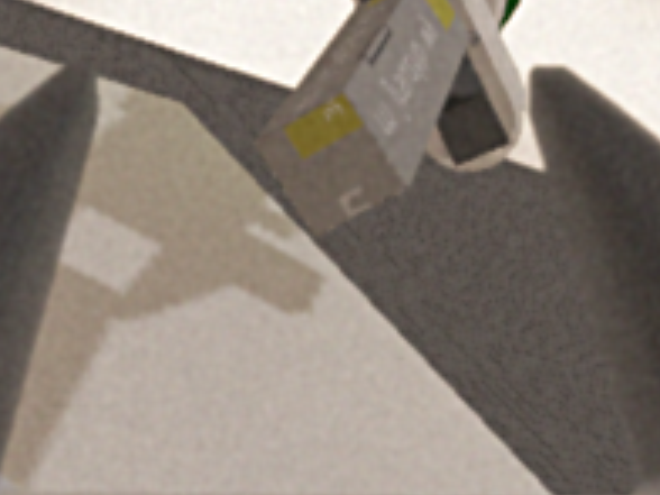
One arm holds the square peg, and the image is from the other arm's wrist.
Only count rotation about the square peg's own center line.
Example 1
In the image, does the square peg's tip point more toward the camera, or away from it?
toward
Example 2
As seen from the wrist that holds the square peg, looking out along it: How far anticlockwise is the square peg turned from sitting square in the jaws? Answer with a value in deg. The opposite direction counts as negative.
-6.5
